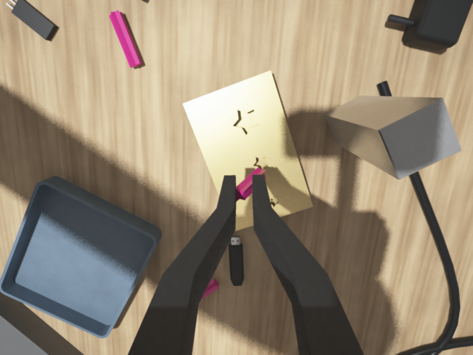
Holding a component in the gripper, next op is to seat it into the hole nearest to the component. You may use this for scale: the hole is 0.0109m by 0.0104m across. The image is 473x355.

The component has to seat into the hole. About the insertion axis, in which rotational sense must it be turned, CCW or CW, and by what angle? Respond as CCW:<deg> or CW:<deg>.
CCW:18
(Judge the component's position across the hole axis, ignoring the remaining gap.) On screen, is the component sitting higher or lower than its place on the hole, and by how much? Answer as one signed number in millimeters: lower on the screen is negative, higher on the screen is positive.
-1 mm
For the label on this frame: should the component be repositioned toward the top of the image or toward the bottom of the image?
Top
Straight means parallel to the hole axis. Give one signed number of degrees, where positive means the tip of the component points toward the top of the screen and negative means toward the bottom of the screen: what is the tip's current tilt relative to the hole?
7
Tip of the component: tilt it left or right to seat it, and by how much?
Left by 23°
